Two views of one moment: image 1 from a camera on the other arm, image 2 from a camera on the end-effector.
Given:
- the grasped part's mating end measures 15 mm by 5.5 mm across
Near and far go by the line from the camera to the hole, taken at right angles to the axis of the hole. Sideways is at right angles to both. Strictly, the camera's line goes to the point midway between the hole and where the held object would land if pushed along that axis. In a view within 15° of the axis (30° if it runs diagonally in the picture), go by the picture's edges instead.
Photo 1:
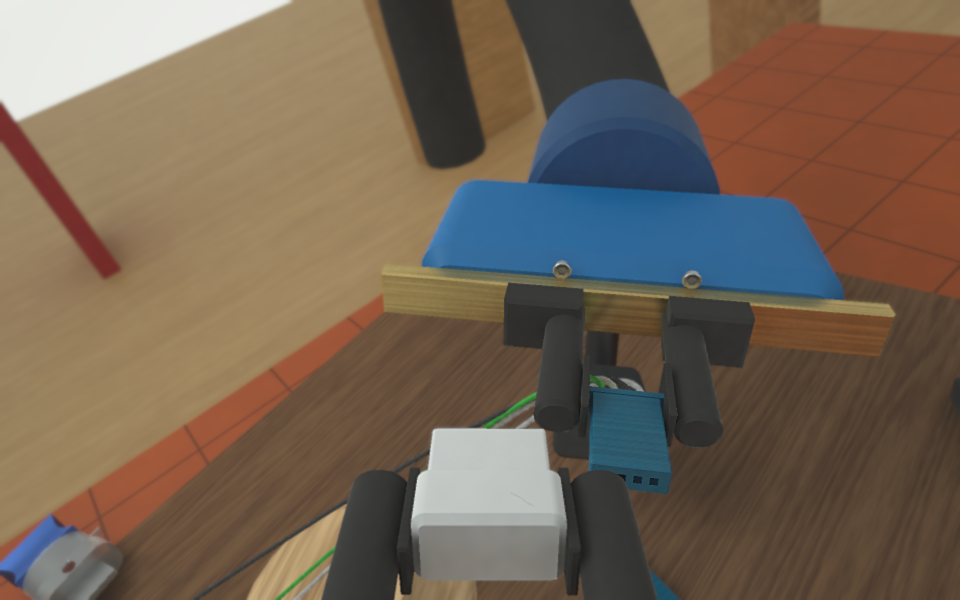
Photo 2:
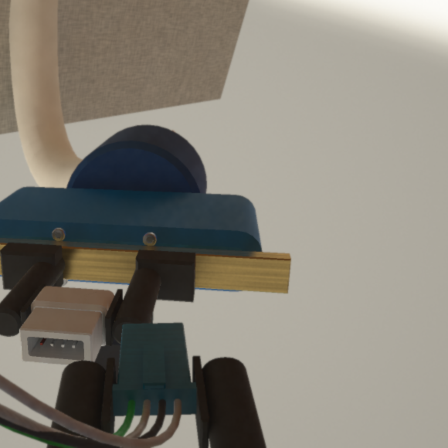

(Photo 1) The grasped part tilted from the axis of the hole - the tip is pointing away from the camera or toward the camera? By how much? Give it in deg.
toward, 3°
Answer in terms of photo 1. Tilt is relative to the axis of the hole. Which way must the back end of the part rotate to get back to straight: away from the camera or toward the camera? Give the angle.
Toward the camera, 3°
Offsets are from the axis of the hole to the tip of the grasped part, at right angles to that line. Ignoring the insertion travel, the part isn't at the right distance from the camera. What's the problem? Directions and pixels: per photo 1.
It's too far from the camera.
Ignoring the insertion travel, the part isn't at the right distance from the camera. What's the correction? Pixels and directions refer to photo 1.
Bring it closer to the camera.
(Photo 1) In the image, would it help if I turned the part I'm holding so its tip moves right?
Yes
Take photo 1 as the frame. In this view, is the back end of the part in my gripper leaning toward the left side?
No
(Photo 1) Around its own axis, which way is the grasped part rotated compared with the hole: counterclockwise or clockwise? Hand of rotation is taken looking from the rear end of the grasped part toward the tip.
counterclockwise
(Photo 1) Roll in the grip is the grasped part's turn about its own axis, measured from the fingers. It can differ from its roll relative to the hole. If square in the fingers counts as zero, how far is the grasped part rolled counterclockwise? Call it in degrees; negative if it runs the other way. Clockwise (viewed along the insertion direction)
0
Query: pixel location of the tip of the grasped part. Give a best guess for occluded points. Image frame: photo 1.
[629, 478]
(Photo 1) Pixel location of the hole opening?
[489, 451]
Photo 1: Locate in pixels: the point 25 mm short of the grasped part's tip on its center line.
[624, 407]
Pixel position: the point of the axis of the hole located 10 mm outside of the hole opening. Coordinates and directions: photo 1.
[489, 418]
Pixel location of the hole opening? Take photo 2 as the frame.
[55, 348]
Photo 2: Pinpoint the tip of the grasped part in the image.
[153, 332]
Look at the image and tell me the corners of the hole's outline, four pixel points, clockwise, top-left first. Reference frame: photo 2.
[26, 336], [83, 340], [84, 360], [28, 355]
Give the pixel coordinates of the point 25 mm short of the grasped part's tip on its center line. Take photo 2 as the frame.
[154, 394]
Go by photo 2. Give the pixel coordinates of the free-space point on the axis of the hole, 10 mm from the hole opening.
[43, 370]
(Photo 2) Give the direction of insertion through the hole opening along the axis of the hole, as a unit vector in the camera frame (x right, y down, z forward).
[0.15, -0.31, 0.94]
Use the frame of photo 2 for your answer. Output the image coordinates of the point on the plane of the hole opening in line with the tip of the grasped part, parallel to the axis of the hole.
[154, 325]
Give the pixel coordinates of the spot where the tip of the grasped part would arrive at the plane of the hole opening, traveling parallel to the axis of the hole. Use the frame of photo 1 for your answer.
[633, 491]
